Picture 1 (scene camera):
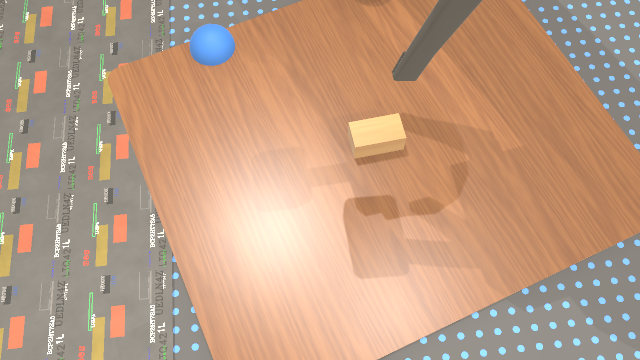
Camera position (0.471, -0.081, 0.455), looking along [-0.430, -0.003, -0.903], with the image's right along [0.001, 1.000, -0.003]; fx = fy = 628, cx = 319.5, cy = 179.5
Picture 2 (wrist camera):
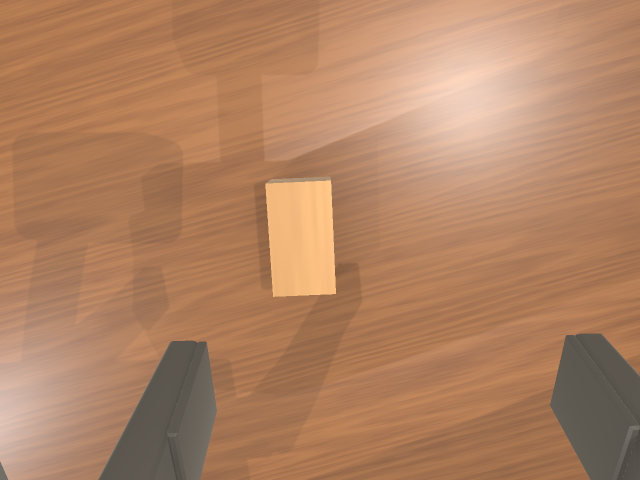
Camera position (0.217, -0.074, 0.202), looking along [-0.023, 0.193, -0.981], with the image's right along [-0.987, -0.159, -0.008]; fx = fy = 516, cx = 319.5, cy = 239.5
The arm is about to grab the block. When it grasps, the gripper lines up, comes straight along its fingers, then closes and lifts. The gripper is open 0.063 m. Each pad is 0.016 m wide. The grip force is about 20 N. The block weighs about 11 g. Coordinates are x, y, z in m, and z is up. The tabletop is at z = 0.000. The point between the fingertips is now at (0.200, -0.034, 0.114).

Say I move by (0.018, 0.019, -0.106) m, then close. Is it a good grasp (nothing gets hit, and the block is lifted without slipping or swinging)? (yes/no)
yes

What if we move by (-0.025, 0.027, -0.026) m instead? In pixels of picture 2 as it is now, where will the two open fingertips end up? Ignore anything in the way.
(324, 446) and (583, 442)

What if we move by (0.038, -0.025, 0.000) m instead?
(14, 209) and (379, 201)

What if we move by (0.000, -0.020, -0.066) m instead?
(266, 216) and (476, 211)
